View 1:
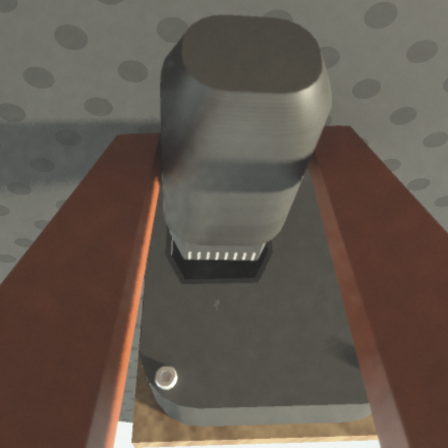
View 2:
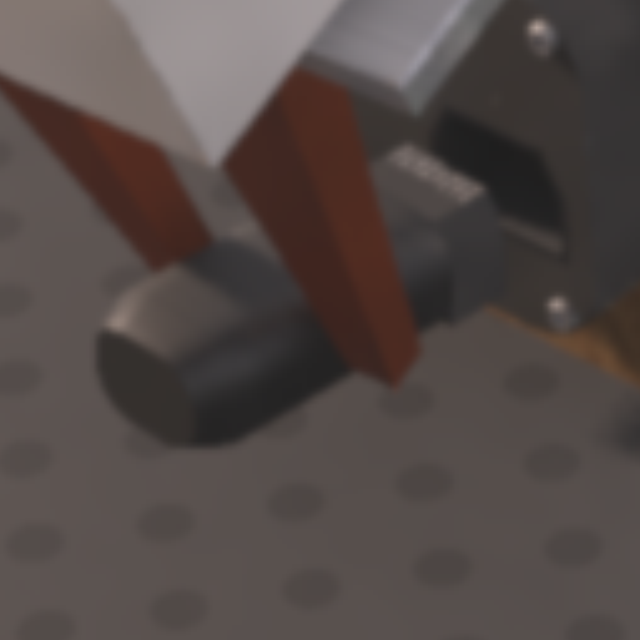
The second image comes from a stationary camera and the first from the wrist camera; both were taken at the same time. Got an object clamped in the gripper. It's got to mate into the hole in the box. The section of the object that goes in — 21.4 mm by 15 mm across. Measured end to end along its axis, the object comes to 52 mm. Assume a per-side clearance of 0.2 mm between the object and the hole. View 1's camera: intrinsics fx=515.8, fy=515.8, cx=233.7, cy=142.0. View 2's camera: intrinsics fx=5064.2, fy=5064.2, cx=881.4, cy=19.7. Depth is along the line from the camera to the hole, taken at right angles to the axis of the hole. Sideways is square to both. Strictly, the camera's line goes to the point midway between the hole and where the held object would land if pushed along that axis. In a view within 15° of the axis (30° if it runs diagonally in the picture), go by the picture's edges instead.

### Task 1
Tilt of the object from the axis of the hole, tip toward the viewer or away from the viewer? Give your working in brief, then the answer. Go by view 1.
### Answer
If it were straight, the object would be seen about 29° from end-on
It's seen about 26° from end-on
Its rear end leans 29 - 26 = 3° toward the viewer, so its tip points away from the viewer
So: away
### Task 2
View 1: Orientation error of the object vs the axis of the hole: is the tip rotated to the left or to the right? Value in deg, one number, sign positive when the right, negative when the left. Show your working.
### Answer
Tip at (220, 226)
50 mm back along its center line: (250, 62)
If it were straight, that would be at (221, 45)
The difference has a component of 28.4 px to the right
At about 7.38 px/mm, that's 28.4 / 7.38 = 3.8 mm
Its rear end leans asin(3.8 / 50) = 4° that way, so its tip points to the left
So: -4
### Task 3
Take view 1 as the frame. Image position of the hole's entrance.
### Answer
(219, 246)
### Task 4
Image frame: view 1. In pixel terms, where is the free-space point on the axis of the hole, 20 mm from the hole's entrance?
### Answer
(219, 199)
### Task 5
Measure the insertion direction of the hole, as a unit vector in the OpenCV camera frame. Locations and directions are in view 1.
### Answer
[-0.03, 0.63, 0.78]
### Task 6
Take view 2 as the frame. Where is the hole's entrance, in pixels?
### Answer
(496, 179)
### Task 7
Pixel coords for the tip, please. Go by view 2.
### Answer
(449, 213)
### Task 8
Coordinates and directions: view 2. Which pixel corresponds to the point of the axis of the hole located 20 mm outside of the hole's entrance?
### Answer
(393, 256)
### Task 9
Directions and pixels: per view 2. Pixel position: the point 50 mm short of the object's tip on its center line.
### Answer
(156, 381)
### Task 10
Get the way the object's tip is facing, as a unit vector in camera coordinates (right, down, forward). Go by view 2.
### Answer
[0.67, -0.39, 0.63]
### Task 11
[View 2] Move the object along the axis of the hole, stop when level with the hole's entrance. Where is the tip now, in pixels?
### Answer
(495, 178)
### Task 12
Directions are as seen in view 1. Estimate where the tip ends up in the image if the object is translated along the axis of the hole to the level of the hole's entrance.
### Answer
(220, 246)
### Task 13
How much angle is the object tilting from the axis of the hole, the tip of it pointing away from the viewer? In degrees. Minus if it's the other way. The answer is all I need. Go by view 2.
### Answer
0
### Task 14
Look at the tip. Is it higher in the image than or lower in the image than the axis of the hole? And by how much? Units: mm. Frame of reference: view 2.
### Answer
higher, 0.1 mm
